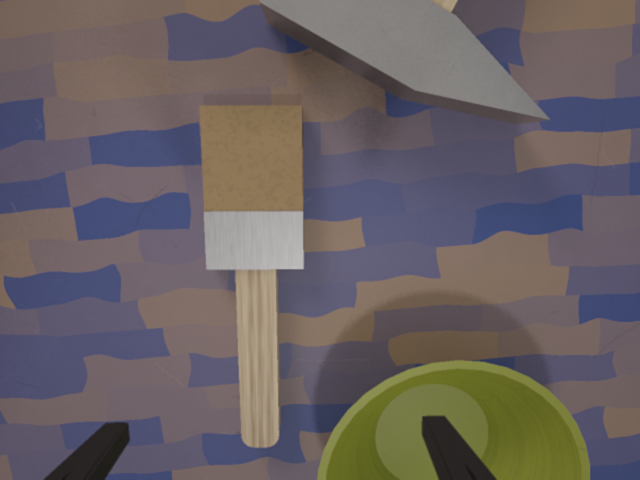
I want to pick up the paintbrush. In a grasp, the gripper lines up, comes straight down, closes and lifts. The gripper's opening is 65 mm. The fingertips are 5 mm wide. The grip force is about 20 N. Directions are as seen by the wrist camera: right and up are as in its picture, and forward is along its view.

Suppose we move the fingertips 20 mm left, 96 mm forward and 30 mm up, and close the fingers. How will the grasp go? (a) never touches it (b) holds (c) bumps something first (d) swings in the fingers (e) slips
a

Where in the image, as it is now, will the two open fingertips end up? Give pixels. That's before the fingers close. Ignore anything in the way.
(172, 270) and (326, 267)

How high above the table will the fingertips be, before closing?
24 mm

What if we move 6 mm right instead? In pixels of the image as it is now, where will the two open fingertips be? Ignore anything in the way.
(157, 431) and (449, 425)
